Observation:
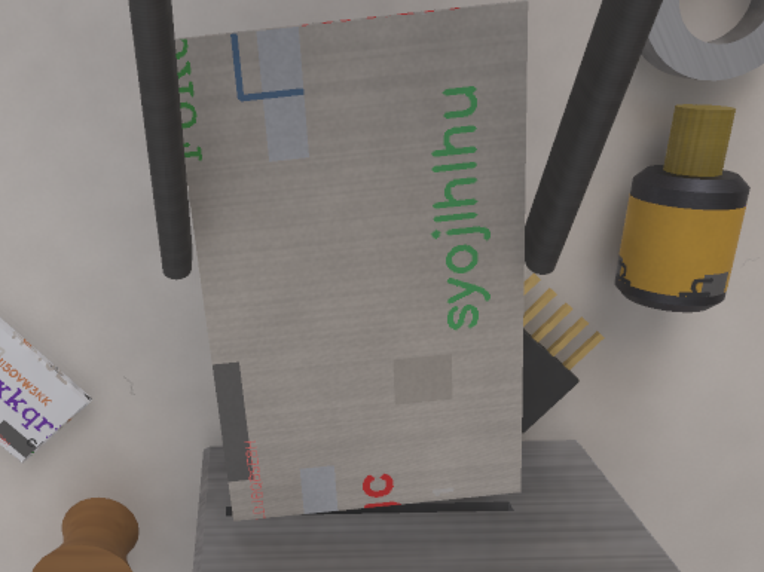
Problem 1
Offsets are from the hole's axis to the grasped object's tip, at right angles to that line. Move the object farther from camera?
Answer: Yes
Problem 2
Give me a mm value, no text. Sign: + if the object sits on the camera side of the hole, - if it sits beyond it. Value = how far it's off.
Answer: 5.5
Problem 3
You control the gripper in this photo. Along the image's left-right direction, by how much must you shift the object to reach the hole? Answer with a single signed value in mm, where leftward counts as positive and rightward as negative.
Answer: +1.4 mm
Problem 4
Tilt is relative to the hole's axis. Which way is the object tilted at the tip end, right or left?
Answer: Right
